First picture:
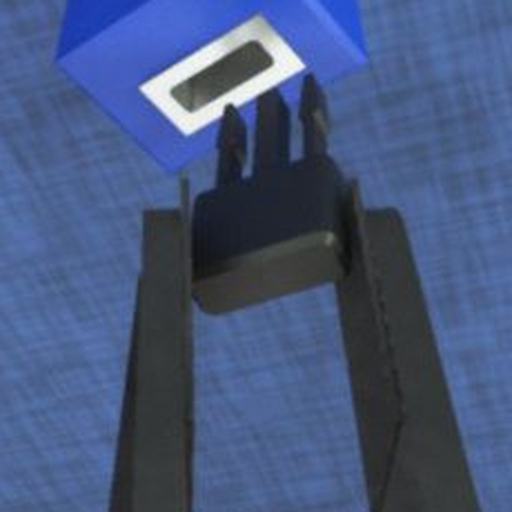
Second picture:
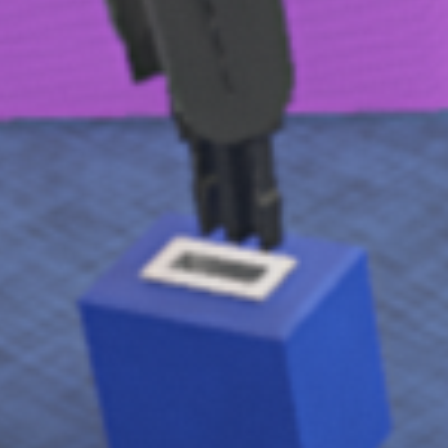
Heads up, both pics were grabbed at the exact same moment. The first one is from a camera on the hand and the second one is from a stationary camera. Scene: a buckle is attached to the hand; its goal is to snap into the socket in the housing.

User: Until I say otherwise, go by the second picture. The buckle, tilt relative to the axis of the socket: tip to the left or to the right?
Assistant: left

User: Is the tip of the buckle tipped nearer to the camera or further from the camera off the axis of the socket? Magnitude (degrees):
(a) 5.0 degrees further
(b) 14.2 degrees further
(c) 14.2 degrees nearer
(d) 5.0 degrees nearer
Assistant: d

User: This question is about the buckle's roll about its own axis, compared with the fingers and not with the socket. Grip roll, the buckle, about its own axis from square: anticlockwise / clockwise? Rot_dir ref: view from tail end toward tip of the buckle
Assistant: anticlockwise

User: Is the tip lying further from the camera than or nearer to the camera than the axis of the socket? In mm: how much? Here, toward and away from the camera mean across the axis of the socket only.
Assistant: nearer, 6.8 mm

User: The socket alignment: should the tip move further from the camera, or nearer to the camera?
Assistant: further

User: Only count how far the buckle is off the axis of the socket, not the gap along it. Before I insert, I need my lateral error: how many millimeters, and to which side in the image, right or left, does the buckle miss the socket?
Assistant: 4.6 mm, right

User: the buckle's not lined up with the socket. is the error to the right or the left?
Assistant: to the right

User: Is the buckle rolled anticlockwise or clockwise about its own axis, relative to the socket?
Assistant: clockwise

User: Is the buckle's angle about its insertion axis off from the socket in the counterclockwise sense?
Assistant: No.
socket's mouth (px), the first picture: x=221, y=77
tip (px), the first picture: x=274, y=101
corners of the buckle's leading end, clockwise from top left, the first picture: x=223, y=104, x=312, y=71, x=326, y=97, x=237, y=129
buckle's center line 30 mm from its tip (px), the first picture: x=268, y=234
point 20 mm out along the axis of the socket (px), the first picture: x=221, y=161
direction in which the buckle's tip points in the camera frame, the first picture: [0.12, -0.53, 0.84]
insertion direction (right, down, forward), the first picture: [0.05, -0.59, 0.80]
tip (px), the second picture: x=242, y=240
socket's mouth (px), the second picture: x=219, y=267
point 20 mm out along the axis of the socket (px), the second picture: x=200, y=168
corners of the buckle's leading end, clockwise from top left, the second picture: x=199, y=236, x=218, y=224, x=285, y=244, x=266, y=255
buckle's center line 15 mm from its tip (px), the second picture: x=232, y=160
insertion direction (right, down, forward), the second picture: [0.03, 0.79, 0.61]
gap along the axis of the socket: 8.8 mm
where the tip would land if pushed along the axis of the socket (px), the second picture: x=249, y=283
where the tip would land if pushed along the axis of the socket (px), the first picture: x=271, y=66

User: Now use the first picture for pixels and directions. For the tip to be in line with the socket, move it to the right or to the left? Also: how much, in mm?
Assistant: left, 8.0 mm

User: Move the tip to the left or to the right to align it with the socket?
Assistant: left
